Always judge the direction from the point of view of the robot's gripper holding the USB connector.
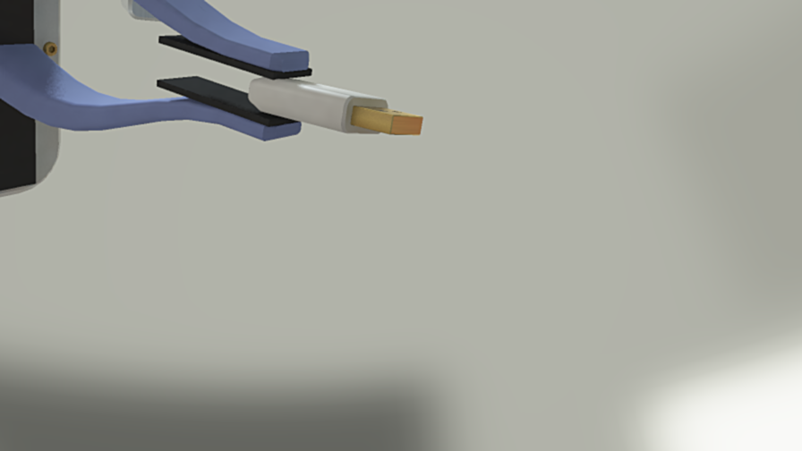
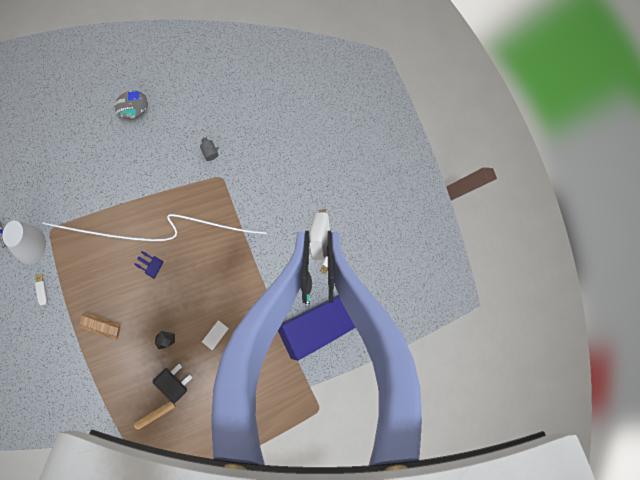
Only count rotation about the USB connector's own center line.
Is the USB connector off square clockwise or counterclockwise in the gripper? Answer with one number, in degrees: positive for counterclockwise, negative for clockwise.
7
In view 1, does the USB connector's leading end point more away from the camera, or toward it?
toward
